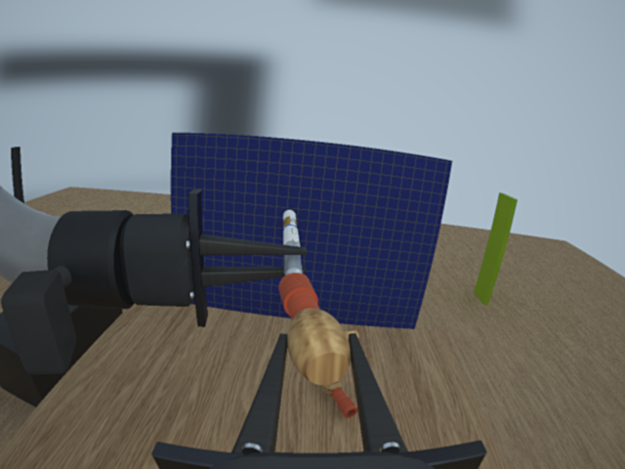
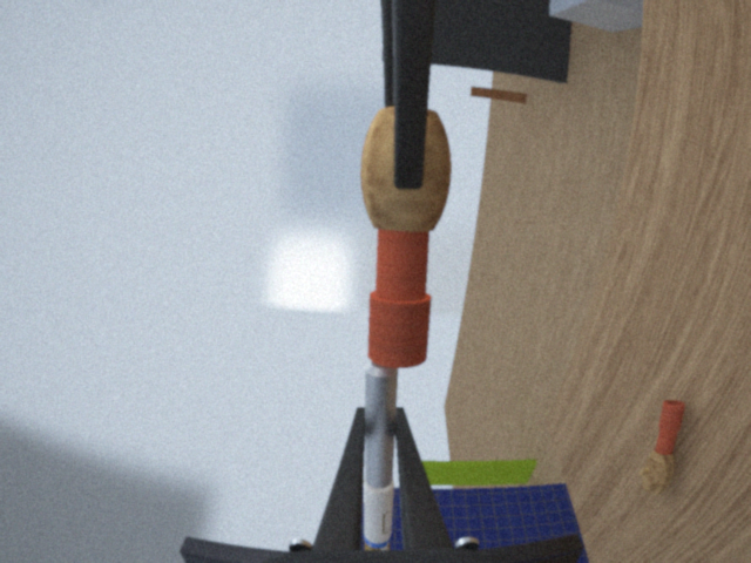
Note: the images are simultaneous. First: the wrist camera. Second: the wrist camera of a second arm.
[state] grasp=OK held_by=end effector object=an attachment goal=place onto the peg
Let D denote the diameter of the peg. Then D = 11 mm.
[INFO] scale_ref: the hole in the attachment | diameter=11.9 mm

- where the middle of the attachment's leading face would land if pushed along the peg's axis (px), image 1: (294, 285)
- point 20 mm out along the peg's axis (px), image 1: (295, 292)
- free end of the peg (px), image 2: (381, 362)
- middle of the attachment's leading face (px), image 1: (294, 286)
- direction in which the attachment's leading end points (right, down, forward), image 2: [-0.04, 0.98, 0.20]
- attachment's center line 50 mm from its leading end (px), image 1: (313, 333)
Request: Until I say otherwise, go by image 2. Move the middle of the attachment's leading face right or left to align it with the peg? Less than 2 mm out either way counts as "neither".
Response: left
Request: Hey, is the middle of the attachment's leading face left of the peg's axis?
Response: no
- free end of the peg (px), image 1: (294, 277)
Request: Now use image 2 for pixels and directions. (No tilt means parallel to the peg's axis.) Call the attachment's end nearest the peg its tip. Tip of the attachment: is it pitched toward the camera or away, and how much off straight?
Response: Toward, 8°
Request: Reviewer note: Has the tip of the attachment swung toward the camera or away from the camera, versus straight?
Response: The tip has swung 8° toward the camera.
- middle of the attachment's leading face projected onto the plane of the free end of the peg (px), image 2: (396, 362)
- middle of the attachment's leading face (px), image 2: (397, 356)
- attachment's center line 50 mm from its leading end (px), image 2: (404, 199)
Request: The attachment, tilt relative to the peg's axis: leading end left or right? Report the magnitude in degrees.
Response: left, 1°
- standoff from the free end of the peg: 2.1 mm
